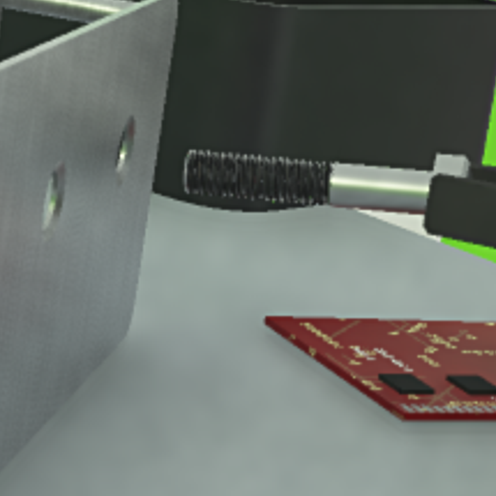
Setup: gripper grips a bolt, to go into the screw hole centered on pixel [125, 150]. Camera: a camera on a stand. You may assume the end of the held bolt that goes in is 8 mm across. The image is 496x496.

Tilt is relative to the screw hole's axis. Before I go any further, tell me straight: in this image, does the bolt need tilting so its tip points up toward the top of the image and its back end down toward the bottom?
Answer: Yes
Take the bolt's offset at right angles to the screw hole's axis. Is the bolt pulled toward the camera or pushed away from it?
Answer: pushed
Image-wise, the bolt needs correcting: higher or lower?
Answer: Higher
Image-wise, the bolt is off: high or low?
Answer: Low
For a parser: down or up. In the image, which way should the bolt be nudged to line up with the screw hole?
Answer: up
